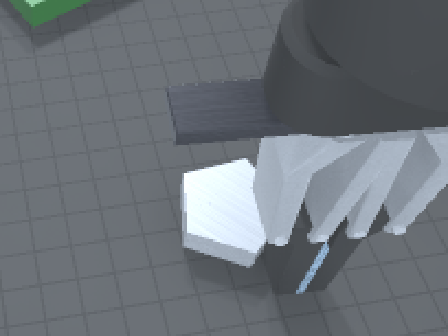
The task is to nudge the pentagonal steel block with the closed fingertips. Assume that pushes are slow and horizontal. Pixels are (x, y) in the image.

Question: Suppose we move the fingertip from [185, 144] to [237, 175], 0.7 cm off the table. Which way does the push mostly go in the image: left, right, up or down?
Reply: right

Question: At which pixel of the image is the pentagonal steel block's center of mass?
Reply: [230, 211]

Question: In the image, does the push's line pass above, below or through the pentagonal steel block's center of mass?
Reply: Above it

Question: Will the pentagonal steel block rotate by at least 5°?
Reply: Yes
